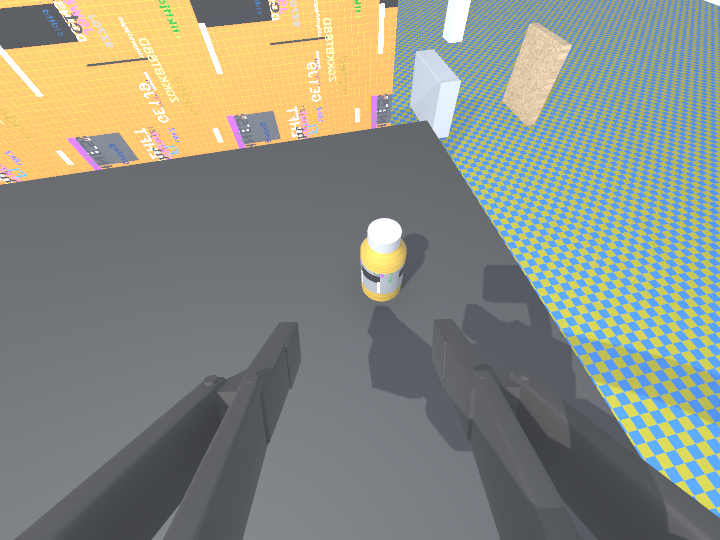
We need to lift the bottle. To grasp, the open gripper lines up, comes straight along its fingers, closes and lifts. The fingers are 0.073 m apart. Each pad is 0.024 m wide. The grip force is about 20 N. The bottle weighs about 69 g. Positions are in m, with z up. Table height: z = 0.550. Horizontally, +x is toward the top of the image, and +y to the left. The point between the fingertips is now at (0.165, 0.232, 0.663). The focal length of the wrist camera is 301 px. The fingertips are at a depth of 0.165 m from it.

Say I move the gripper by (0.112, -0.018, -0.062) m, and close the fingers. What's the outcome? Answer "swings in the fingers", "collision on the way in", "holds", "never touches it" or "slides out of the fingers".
holds

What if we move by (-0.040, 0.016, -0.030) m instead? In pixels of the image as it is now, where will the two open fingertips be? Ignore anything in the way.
(273, 431) and (403, 429)

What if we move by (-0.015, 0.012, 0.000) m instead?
(273, 369) and (413, 367)
